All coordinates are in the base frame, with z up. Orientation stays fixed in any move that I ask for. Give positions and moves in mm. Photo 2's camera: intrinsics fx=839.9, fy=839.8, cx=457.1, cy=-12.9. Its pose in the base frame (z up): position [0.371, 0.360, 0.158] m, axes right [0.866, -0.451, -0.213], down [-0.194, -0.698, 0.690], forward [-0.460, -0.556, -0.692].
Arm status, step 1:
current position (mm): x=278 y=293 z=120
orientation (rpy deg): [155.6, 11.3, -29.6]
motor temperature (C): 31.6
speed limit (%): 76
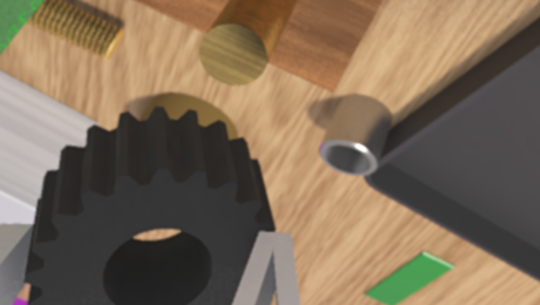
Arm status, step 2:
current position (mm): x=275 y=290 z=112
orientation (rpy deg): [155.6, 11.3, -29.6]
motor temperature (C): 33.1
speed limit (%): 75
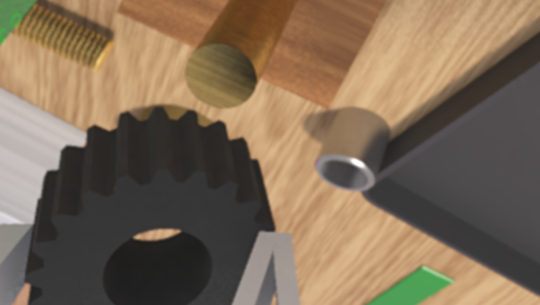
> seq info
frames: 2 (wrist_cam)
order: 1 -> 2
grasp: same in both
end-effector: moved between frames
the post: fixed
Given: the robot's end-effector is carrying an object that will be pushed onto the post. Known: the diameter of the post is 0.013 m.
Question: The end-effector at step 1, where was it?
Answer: x=278 y=293 z=120
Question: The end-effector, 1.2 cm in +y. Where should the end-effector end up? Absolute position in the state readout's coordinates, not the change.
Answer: x=275 y=302 z=112
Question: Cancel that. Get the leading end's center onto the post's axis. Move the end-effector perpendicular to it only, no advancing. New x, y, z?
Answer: x=279 y=294 z=109
